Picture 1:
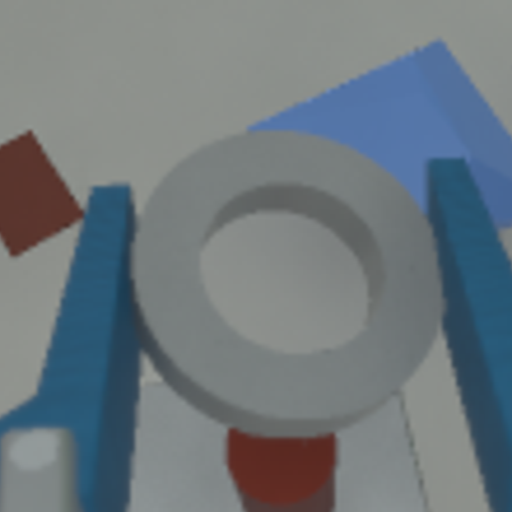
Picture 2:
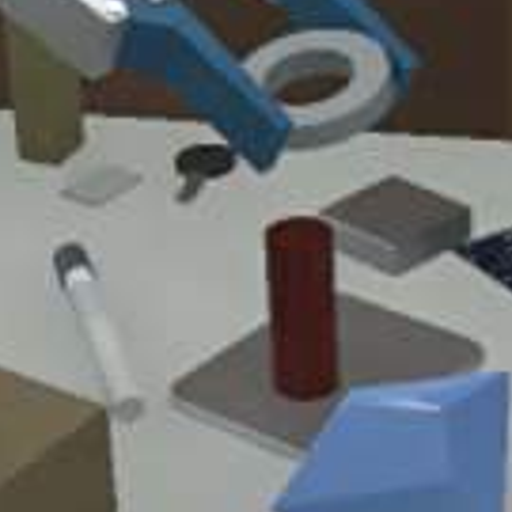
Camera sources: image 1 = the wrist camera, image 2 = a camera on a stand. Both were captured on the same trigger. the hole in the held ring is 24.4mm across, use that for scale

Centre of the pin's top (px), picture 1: [281, 447]
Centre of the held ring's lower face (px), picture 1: [282, 290]
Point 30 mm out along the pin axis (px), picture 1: [273, 398]
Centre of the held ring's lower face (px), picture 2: [314, 101]
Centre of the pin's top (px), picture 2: [298, 232]
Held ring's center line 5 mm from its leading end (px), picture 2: [310, 86]
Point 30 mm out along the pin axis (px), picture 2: [293, 133]
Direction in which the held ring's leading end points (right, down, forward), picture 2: [0.26, 0.77, 0.59]
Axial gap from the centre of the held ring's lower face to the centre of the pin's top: 43.4 mm
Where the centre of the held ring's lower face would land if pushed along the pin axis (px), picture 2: [320, 248]
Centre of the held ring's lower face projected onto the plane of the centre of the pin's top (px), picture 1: [291, 383]
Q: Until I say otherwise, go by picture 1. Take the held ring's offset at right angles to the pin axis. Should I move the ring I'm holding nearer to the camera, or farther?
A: I should move it nearer.
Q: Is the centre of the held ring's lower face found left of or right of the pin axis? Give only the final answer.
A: Right
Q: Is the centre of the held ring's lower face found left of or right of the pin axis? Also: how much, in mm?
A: 3.2 mm right
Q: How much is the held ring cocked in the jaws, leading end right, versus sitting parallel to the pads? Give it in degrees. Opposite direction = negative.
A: -14
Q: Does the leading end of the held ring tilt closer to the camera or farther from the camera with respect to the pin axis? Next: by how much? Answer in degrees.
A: 1° closer
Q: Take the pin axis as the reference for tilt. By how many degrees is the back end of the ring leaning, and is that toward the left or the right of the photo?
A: 14°, toward the right.
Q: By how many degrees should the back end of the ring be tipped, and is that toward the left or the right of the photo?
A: 14°, toward the left.
